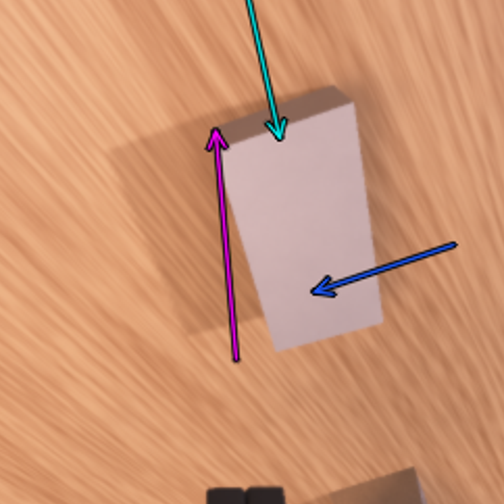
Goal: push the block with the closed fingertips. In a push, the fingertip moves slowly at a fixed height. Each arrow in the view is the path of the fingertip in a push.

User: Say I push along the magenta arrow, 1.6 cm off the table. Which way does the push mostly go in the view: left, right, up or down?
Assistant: up

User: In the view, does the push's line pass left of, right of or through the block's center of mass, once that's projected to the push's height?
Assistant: Left of it

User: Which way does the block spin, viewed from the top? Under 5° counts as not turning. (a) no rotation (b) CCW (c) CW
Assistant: c
